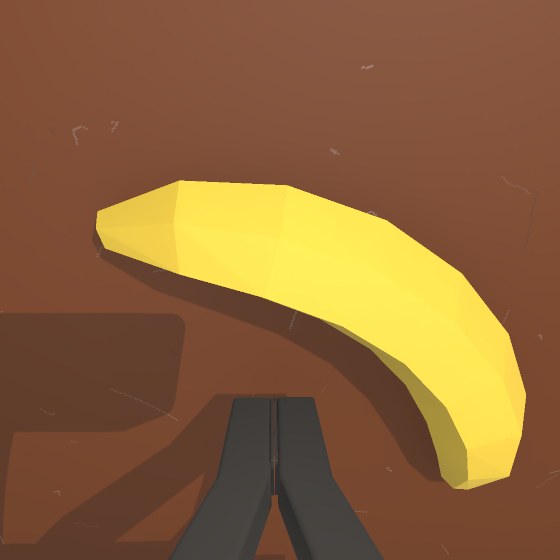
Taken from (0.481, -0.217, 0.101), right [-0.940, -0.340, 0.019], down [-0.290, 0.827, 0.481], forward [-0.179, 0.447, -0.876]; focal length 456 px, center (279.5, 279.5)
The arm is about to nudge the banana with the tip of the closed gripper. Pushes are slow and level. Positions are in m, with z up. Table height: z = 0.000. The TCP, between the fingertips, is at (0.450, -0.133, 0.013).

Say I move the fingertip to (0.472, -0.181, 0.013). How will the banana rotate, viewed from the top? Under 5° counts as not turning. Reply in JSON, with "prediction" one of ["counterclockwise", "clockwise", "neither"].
{"prediction": "clockwise"}

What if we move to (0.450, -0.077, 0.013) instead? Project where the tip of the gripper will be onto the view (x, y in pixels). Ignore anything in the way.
(215, 536)
